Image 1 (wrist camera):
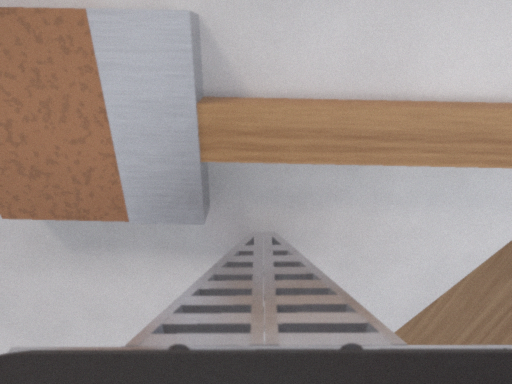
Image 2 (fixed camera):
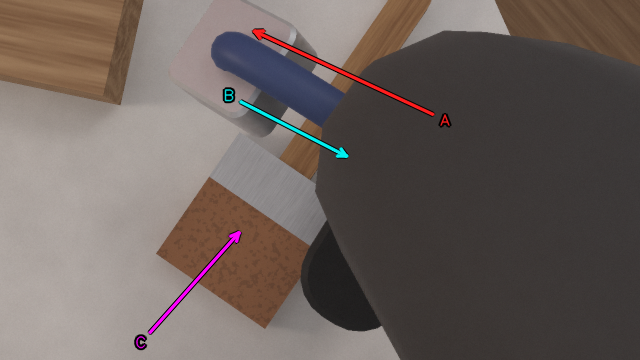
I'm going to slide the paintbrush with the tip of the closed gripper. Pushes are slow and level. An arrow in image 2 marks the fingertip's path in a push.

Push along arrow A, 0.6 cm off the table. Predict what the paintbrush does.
It slides, and turns counterclockwise by about 45° (seen from above).
